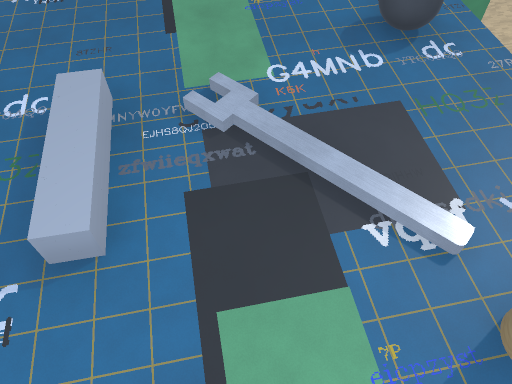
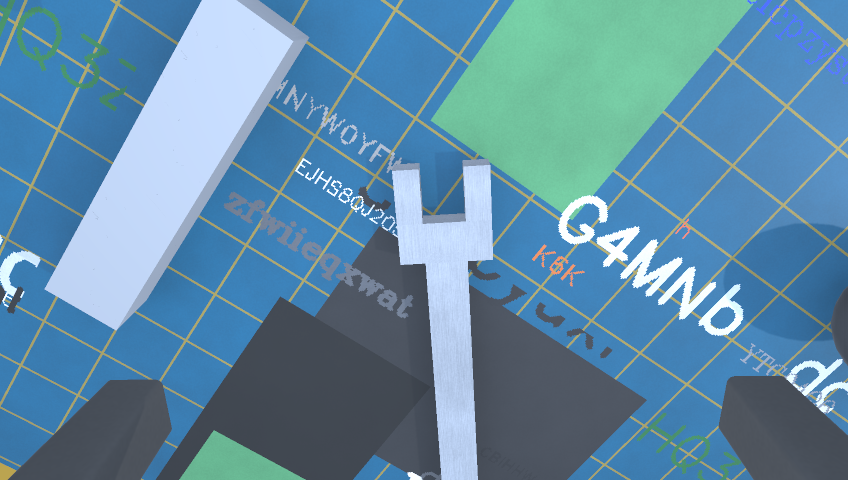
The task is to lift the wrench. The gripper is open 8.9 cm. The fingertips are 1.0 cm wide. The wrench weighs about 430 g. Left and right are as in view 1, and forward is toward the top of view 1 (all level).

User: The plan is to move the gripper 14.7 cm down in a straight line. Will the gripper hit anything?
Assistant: No
